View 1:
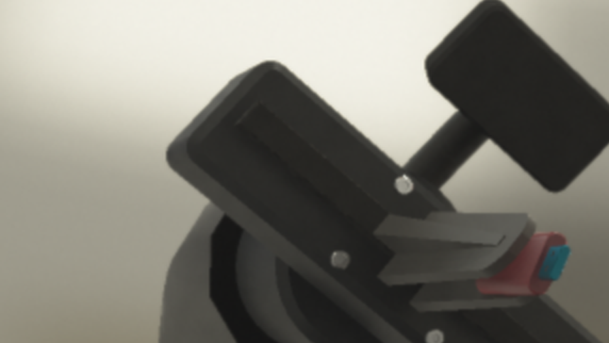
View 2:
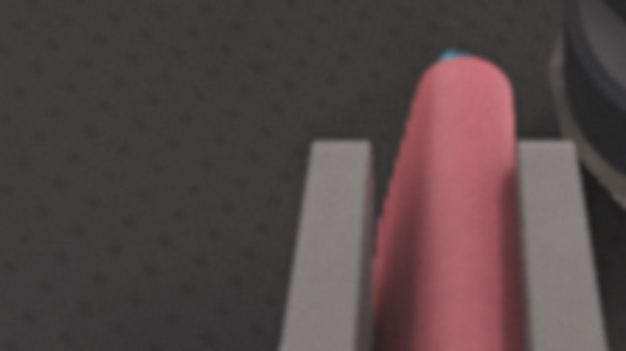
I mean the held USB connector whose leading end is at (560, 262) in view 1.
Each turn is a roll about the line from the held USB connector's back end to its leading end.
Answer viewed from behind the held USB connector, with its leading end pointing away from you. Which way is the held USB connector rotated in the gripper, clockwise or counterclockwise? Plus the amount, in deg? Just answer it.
clockwise, 15 deg

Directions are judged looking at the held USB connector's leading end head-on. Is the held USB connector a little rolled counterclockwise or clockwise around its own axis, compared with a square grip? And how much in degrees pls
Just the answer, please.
counterclockwise, 15 deg
